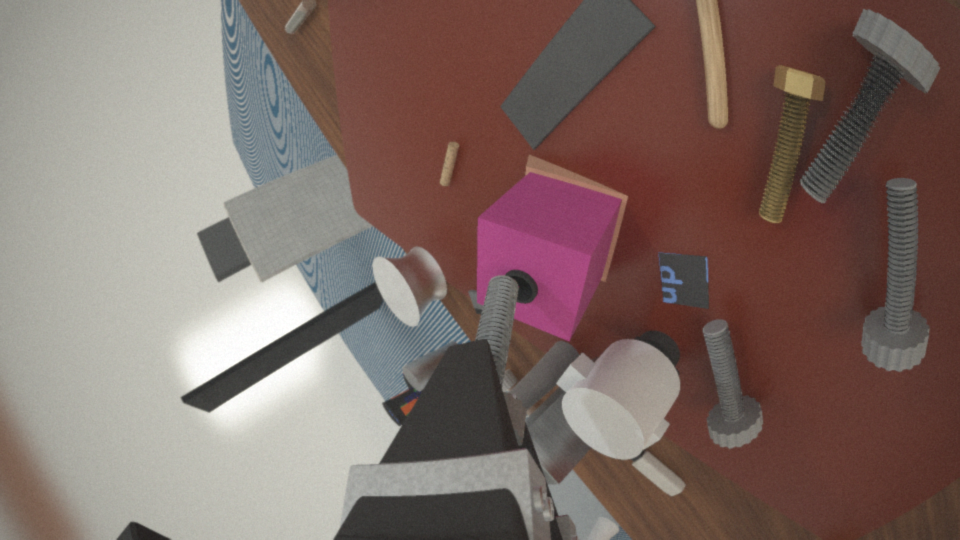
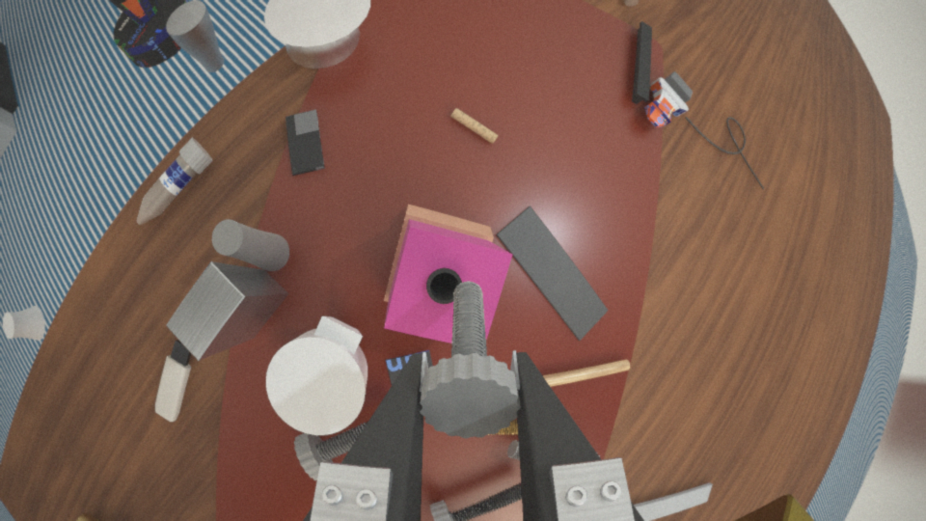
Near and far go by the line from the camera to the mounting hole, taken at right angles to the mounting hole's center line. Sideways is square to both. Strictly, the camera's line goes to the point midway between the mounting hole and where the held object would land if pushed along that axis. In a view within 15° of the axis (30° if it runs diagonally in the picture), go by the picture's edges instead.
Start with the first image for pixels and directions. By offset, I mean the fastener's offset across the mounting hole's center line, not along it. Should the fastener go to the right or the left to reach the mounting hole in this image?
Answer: The right
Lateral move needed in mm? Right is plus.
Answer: 5.3 mm
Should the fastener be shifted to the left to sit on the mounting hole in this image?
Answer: No
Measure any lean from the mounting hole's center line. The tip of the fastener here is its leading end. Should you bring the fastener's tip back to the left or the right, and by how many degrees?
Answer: The right, 20°
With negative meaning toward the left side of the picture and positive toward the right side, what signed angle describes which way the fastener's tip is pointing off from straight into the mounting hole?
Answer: -20°
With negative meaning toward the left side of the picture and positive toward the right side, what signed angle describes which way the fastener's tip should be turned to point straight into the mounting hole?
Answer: +20°
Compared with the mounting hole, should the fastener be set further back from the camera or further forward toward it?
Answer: Further back
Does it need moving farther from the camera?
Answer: Yes.
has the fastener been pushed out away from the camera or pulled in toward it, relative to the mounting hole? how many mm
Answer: pulled in toward the camera, 6.9 mm
